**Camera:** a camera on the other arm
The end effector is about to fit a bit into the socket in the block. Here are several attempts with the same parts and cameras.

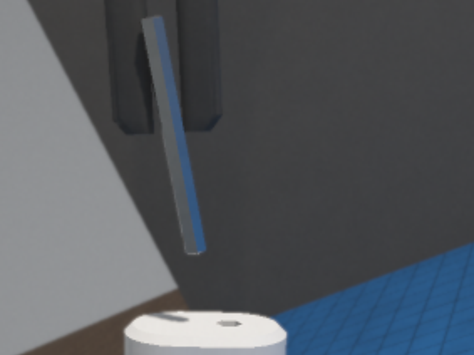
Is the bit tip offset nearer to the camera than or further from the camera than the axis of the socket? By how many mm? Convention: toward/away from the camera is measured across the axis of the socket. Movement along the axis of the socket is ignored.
nearer, 2.3 mm

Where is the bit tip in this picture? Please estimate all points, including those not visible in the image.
(195, 252)

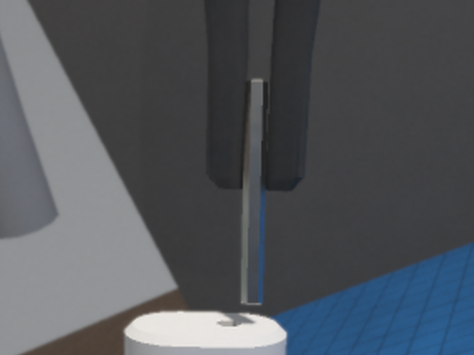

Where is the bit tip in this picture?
(251, 303)

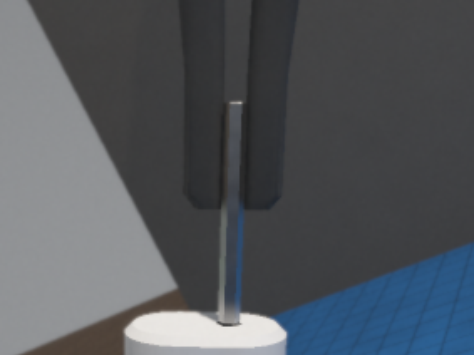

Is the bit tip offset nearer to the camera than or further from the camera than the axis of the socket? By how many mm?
0.0 mm

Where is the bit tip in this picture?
(229, 322)
